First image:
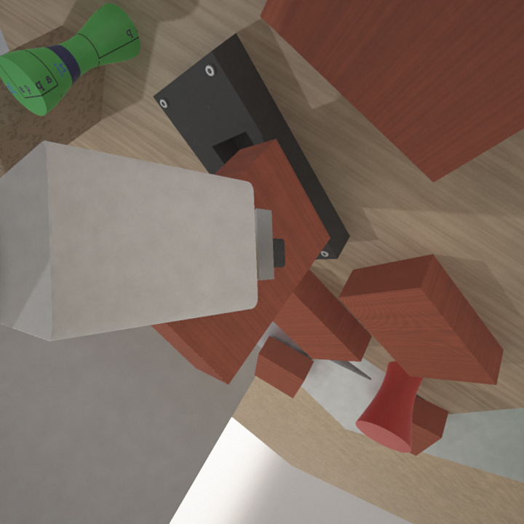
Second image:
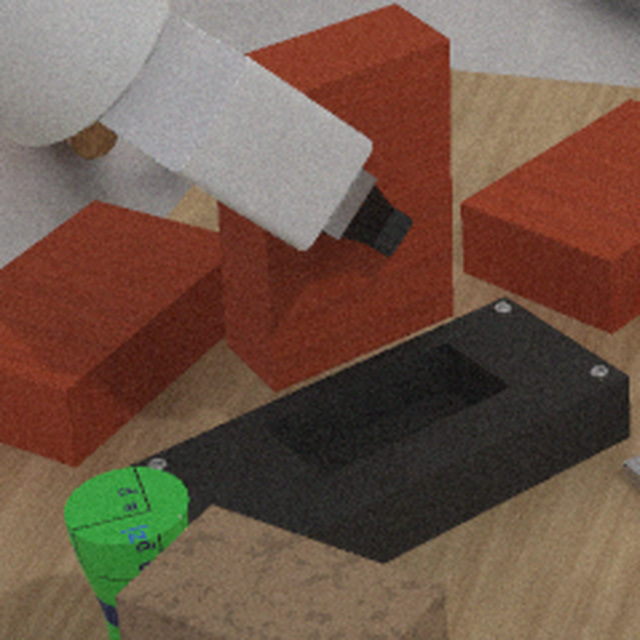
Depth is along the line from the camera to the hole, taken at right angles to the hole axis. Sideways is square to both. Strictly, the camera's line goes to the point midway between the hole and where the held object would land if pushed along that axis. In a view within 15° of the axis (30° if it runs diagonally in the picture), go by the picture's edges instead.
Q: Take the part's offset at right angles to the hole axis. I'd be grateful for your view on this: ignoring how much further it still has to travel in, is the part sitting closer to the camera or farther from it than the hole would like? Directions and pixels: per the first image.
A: closer
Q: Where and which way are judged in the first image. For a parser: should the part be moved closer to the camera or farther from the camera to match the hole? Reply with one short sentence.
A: It should be moved farther from the camera.
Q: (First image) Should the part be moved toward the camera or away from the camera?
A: away from the camera
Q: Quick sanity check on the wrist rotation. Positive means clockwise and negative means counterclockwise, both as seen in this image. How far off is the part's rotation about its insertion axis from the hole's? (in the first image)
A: 2°
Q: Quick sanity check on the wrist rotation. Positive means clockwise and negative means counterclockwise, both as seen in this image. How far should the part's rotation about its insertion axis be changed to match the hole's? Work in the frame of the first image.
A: -2°
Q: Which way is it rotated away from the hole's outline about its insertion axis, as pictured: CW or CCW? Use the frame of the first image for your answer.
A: CW
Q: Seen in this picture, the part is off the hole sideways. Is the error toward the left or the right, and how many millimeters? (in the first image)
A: Toward the right, 13.3 mm
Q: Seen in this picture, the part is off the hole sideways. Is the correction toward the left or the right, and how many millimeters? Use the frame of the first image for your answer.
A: Toward the left, 13.3 mm
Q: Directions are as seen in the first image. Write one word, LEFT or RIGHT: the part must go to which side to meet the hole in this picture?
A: LEFT
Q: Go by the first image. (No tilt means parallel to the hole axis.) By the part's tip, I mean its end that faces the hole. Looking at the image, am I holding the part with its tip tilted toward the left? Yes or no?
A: No
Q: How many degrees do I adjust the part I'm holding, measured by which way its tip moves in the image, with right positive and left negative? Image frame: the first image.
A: -2°
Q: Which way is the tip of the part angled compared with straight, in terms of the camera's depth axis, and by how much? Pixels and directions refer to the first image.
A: Toward the camera, 3°
